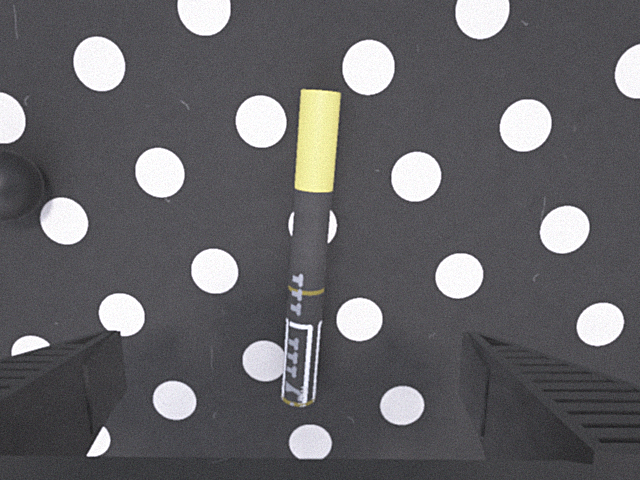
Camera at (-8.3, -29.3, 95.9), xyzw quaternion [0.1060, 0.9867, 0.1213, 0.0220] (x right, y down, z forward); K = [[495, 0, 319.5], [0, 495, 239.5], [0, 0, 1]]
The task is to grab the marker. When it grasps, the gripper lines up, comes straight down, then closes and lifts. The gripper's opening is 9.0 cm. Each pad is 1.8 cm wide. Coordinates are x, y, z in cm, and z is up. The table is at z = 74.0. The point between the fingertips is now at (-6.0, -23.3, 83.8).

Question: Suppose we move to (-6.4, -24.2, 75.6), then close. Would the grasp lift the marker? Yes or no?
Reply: No

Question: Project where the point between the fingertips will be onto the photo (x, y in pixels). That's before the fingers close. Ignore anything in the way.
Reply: (309, 247)

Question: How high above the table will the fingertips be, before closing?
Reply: 1.6 cm
